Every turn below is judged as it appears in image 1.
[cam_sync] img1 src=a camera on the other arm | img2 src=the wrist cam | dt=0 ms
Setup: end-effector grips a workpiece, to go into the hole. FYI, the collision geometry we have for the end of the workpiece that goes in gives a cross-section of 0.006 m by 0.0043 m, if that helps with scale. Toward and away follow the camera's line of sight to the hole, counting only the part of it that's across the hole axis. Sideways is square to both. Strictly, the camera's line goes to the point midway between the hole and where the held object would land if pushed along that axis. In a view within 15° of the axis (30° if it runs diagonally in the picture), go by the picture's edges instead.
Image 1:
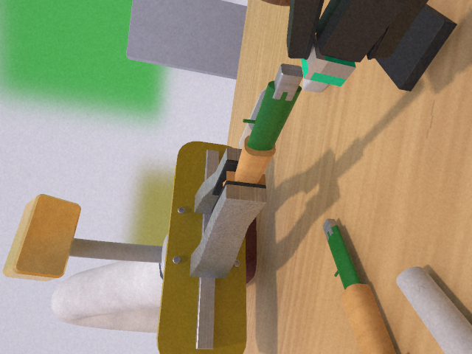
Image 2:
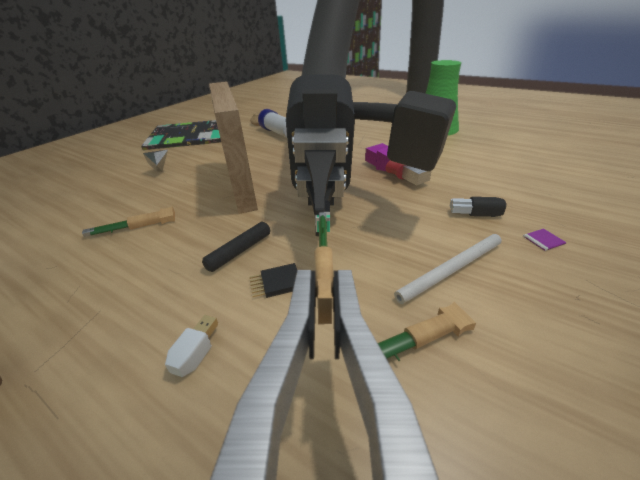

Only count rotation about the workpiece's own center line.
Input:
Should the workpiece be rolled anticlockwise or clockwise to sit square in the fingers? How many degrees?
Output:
0°
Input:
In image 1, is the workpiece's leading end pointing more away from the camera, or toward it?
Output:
toward
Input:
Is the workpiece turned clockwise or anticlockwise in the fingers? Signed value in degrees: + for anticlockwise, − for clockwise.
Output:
0
